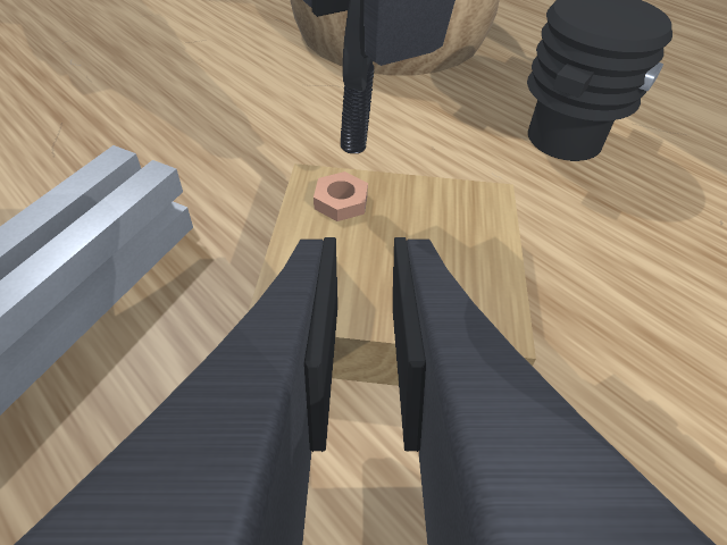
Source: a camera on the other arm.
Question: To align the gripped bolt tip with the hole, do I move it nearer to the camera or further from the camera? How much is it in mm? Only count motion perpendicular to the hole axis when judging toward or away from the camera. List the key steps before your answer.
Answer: Tip at [353, 146], hole at [341, 189]
Gap along the axis ≈ 11.3 mm
Pushed straight in, it lands at [352, 185]
Its miss has a component of 4.5 px further from the camera
Scale that way ≈ 2.71 px/mm
Offset = 4.5 / 2.71 = 1.7 mm
Answer: Nearer, 1.7 mm

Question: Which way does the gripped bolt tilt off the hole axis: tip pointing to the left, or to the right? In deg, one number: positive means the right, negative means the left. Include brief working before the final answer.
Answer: Tip at [353, 146]
20 mm back along its center line: [360, 62]
If it were straight, that would be at [355, 62]
The difference has a component of 5.4 px to the right
At about 5.07 px/mm, that's 5.4 / 5.07 = 1.1 mm
Its rear end leans asin(1.1 / 20) = 3° that way, so its tip points to the left
Answer: -3
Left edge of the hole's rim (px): [327, 189]
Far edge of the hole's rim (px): [341, 180]
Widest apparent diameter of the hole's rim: 28 px
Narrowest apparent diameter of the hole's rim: 18 px
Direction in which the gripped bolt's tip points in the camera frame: [-0.09, 0.67, 0.74]
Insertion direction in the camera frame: [-0.04, 0.67, 0.74]
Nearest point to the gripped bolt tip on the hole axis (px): [341, 150]
